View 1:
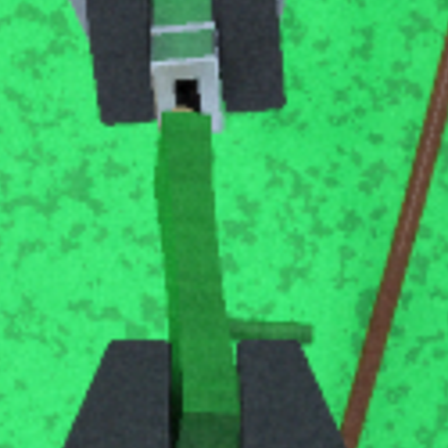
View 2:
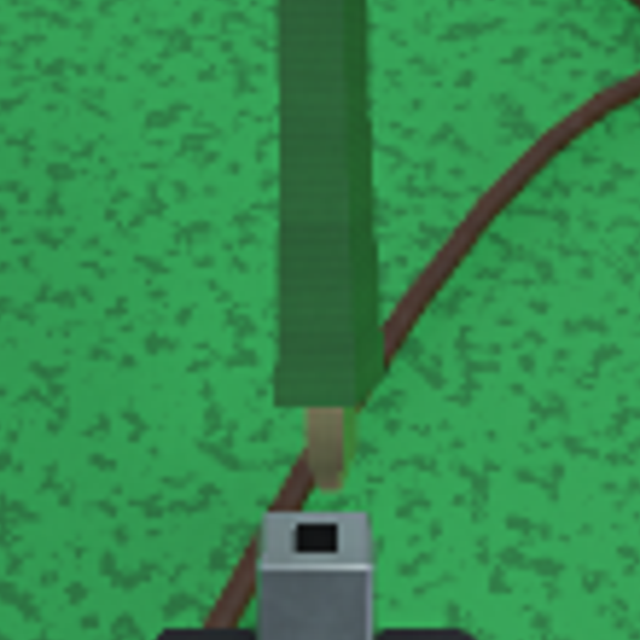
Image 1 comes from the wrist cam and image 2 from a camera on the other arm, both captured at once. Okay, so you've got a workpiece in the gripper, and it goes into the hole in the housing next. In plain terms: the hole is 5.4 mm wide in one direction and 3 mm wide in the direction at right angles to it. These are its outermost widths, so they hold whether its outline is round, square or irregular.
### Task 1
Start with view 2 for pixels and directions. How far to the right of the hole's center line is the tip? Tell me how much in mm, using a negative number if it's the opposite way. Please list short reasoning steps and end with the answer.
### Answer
Tip at (333, 488), hole at (316, 536)
Gap along the axis ≈ 3.6 mm
Pushed straight in, it lands at (332, 536)
Its miss has a component of 16.3 px right
Scale that way ≈ 14.33 px/mm
Offset = 16.3 / 14.33 = 1.1 mm
Answer: 1.1
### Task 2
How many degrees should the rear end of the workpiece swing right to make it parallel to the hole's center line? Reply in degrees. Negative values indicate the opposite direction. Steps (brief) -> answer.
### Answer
Tip at (333, 488)
30 mm back along its center line: (324, 52)
If it were straight, that would be at (336, 56)
The difference has a component of 12.7 px left
At about 15.31 px/mm, that's 12.7 / 15.31 = 0.8 mm
Its rear end leans asin(0.8 / 30) = 2° that way, so its tip points right
Answer: 2
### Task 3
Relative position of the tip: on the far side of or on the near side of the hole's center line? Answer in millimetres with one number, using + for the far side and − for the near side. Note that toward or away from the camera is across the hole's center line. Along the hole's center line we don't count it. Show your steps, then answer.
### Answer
View 2: tip at (333, 488), hole at (316, 536)
View 1: tip at (178, 115), hole at (187, 99)
Let g be the gap along the axis, d the offset away from view 2's camera, and s the offset to the right in view 2
s ≈ 1.1 mm
In view 2 it looks 3.4 mm out along the axis: 0.93 g + 0.37 d = 3.4
In view 1 it looks 1.8 mm out along the axis: 0.47 g + 0.88 d + 0.06 s = 1.8
Solving: g = 3.6 mm, d = 0.0 mm
Answer: 0.0
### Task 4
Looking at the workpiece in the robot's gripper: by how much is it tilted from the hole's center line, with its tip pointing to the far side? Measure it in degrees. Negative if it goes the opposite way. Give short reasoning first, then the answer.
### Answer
If it were straight, the workpiece would be seen about 70° from end-on
It's seen about 75° from end-on
Its rear end leans 75 - 70 = 5° to the far side, so its tip points to the near side
Answer: -5
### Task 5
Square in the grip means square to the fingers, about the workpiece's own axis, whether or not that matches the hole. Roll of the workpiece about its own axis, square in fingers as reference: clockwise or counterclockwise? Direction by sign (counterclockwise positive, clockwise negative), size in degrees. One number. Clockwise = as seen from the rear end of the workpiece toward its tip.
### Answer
-7
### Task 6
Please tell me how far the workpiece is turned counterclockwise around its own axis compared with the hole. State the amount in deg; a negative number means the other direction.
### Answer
-12
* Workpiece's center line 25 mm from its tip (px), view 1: (189, 249)
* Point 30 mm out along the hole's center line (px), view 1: (192, 235)
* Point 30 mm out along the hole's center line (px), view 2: (318, 111)
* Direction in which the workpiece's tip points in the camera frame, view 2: [0.02, 0.94, 0.35]
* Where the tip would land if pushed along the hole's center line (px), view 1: (178, 100)
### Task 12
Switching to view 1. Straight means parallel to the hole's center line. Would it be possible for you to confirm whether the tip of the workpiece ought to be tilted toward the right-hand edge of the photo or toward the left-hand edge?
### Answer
It ought to be tilted toward the right-hand edge.
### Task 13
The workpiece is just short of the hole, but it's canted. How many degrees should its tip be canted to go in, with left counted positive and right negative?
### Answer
-2°
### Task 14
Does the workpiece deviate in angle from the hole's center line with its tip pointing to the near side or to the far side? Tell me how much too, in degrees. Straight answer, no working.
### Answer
Near side, 6 degrees
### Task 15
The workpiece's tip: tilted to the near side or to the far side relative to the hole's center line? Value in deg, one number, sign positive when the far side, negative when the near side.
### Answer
-6
